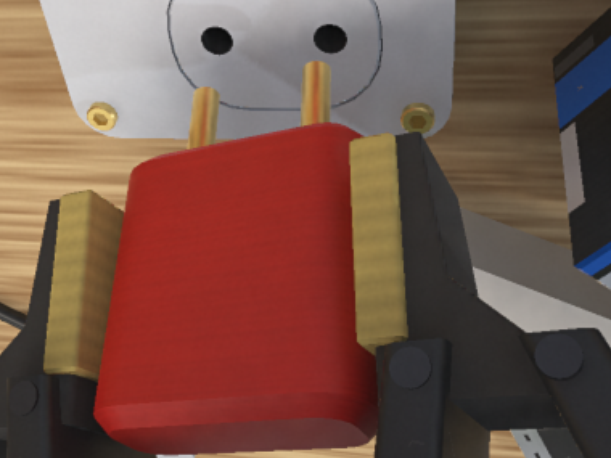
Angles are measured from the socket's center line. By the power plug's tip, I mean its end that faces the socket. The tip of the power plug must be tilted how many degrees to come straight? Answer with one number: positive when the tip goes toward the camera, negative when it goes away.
-15°

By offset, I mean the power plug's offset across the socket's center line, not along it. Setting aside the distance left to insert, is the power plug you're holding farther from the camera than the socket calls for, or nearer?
Farther

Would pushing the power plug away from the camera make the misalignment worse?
Yes

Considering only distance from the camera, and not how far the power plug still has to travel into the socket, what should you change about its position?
Move it closer to the camera

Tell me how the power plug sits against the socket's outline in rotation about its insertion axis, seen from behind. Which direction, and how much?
Counterclockwise, 14 degrees

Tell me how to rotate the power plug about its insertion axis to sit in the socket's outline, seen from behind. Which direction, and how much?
Clockwise, 14 degrees

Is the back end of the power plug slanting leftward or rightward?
It slants rightward.

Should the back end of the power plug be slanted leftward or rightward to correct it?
It should be slanted leftward.

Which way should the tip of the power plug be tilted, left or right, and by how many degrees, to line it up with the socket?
Right, 11 degrees
